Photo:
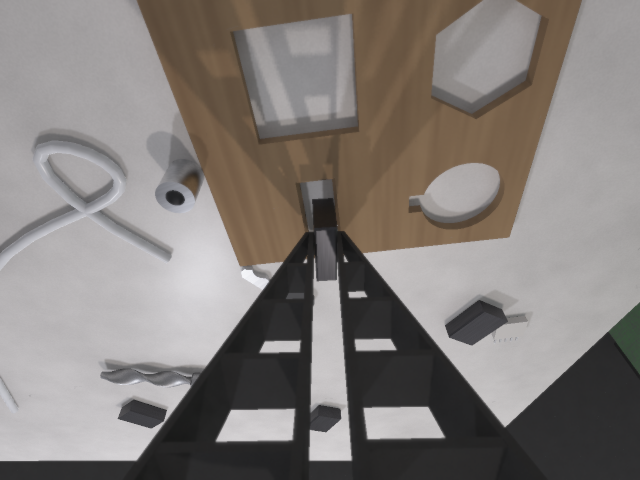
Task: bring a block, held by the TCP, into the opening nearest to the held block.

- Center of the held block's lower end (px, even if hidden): (323, 224)
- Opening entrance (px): (320, 215)
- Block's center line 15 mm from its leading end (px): (325, 246)
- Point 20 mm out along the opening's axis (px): (321, 245)
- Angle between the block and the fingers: 13 degrees
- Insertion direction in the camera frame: [-0.03, -0.66, 0.75]
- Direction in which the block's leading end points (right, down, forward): [-0.05, -0.64, 0.77]
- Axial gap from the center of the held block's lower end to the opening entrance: 0.2 cm
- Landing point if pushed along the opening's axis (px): (323, 222)
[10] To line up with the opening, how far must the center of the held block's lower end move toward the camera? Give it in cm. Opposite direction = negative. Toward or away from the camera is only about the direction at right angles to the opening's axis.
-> 0.4
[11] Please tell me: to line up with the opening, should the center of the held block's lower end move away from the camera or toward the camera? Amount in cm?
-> 0.4 cm toward
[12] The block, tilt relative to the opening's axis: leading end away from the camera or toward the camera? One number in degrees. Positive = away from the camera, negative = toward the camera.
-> 2
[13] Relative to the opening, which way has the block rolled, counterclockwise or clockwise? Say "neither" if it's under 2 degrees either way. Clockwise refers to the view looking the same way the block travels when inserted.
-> Clockwise
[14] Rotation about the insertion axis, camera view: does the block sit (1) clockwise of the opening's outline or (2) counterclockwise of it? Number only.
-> 1
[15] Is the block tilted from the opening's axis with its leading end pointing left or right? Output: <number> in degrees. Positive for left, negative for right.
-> 1
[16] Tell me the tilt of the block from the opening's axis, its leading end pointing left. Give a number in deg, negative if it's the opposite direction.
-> 1
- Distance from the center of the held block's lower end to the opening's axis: 0.4 cm
